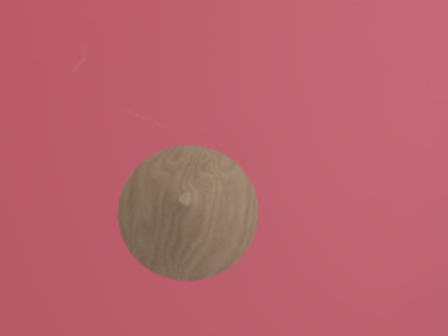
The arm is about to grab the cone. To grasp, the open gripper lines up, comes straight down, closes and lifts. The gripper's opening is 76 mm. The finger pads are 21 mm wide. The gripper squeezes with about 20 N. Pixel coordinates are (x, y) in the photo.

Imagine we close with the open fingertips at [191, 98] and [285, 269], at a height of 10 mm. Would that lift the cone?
No
